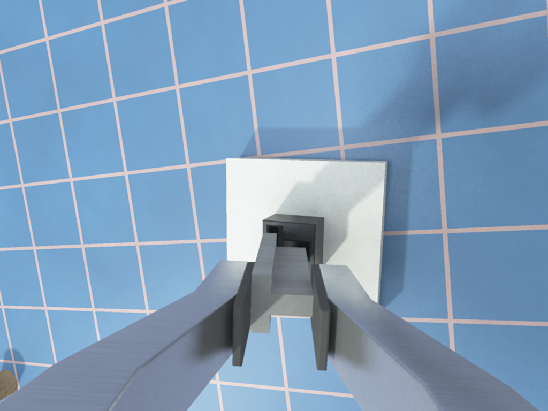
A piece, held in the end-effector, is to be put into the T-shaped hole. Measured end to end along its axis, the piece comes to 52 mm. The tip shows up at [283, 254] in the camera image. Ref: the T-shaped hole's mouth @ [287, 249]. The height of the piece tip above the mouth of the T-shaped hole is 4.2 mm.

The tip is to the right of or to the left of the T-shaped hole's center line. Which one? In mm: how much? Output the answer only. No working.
0.4 mm left

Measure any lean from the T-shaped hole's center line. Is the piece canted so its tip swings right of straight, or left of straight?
Left

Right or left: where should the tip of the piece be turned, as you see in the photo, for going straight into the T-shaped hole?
right

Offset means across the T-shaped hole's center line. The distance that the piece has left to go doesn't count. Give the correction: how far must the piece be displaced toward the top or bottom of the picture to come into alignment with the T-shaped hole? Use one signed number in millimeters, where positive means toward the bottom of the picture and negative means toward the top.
-1.3 mm

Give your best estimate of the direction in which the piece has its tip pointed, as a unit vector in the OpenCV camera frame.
[0.03, -0.16, 0.99]

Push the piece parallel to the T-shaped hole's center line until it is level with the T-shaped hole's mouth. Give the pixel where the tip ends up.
[286, 252]
